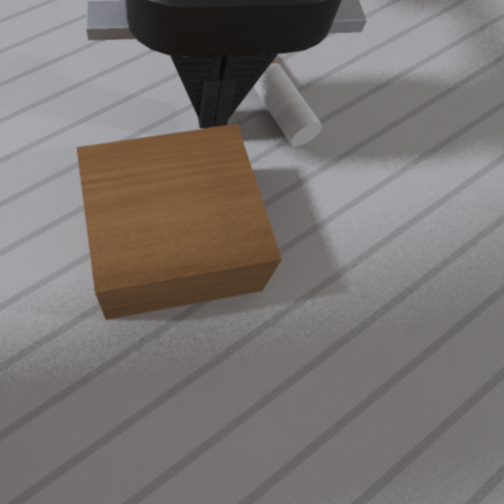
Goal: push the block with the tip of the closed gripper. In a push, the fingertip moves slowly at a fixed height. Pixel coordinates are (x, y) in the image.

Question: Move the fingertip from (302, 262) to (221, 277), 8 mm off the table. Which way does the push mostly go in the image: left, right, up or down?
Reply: left

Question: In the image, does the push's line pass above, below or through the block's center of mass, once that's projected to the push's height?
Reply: Below it

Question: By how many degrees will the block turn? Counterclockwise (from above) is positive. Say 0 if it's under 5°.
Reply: -26
